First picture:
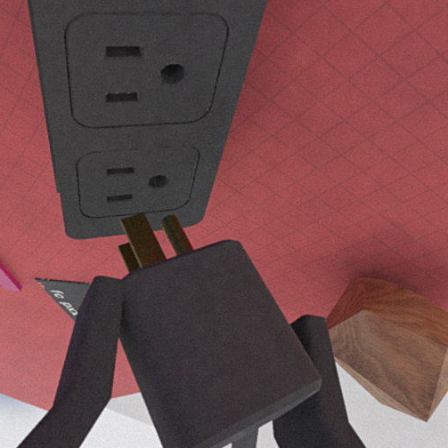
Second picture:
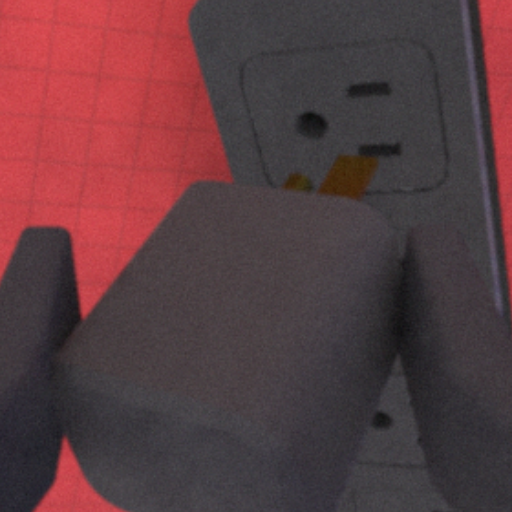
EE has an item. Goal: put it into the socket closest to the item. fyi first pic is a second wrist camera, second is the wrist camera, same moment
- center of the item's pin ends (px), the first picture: [148, 225]
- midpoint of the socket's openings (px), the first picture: [138, 184]
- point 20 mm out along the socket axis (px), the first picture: [150, 243]
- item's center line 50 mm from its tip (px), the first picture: [236, 405]
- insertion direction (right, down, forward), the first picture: [-0.23, -0.81, 0.54]
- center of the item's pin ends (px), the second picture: [334, 186]
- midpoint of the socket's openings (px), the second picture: [344, 124]
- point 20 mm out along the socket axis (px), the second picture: [329, 193]
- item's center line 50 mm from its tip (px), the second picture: [190, 438]
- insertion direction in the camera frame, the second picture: [0.26, -0.52, 0.81]
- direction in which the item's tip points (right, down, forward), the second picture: [0.46, -0.53, 0.71]
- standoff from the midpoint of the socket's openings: 16 mm
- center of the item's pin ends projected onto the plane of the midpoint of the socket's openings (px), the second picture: [345, 134]
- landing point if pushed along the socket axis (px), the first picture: [138, 179]

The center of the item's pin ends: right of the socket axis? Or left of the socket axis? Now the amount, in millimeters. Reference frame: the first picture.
0 mm

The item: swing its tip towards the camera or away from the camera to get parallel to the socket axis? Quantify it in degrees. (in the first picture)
away, 2 degrees

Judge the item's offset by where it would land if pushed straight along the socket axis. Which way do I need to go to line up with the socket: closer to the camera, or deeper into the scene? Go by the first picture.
Deeper into the scene.

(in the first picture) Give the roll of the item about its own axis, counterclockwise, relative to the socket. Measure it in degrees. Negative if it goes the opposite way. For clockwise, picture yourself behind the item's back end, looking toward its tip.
-2

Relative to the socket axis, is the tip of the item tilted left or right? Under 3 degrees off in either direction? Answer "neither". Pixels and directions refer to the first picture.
left

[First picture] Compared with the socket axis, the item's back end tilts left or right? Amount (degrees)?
right, 13 degrees
